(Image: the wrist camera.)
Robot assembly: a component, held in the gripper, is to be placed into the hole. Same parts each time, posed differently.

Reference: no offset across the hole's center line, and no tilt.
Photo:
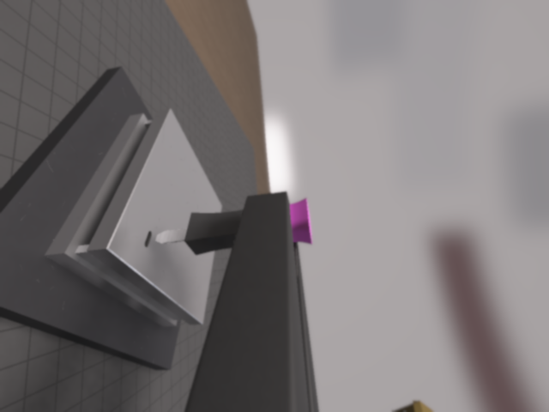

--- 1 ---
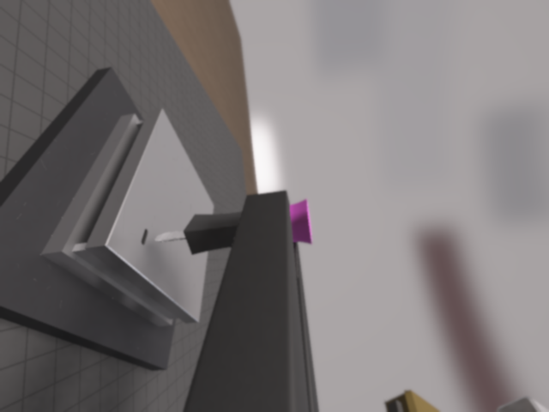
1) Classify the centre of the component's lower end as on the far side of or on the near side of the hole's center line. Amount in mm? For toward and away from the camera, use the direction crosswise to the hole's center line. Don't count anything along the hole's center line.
Near side, 1 mm

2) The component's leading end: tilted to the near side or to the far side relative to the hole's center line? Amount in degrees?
Far side, 2.5 deg

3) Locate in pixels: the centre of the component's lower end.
(156, 237)

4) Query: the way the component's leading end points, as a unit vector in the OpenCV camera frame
[-0.98, 0.12, 0.14]

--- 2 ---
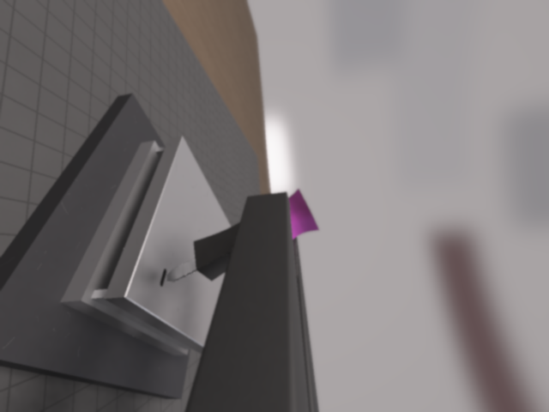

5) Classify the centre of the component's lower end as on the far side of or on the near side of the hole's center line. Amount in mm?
Near side, 1 mm

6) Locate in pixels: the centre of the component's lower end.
(167, 278)

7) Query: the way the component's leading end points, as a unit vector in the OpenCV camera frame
[-0.89, 0.44, 0.08]
